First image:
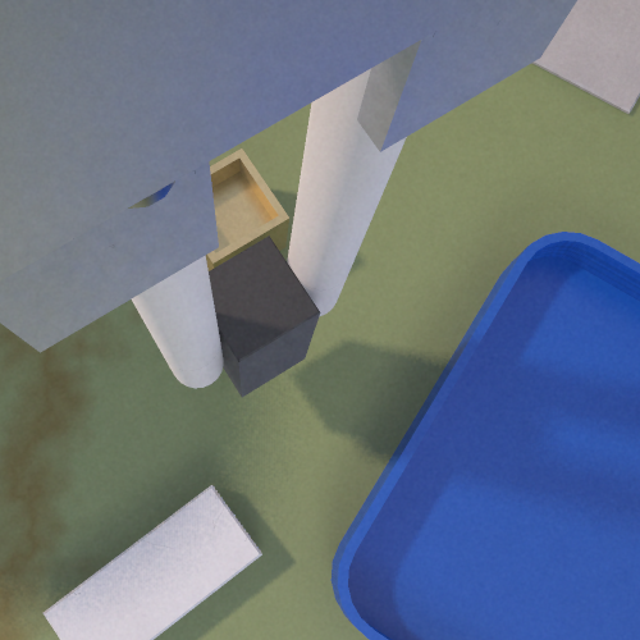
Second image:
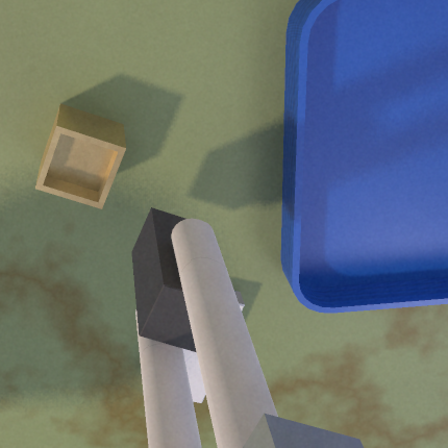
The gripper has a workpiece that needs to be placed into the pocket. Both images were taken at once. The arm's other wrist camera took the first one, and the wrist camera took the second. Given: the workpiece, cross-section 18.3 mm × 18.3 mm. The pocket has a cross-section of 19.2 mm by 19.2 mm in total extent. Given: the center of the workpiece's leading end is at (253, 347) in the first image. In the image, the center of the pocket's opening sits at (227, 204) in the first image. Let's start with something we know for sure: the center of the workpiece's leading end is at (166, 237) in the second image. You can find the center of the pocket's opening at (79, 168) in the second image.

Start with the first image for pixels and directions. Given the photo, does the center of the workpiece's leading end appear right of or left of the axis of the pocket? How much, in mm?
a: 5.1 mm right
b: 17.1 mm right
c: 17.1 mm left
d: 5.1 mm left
a

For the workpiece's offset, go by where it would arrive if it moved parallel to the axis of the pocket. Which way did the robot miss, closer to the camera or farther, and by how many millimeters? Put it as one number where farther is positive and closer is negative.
-38.3 mm

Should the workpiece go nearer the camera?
No

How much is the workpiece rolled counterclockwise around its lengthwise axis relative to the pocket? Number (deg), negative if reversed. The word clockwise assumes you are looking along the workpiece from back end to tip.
0

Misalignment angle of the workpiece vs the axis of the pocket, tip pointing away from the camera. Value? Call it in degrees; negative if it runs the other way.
0
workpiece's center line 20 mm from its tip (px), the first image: (254, 328)
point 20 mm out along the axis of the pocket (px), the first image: (225, 170)
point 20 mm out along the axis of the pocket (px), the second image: (78, 197)
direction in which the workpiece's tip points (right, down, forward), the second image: [0.01, -0.41, 0.91]
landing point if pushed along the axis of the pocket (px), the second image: (166, 237)
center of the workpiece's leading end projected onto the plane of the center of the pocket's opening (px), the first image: (253, 347)

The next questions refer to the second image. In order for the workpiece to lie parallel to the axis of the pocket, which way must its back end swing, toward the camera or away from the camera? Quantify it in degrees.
0°

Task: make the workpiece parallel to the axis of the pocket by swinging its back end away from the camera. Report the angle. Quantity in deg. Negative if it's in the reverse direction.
0

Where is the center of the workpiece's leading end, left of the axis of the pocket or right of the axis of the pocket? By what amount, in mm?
26.5 mm right

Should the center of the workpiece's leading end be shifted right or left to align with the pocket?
left
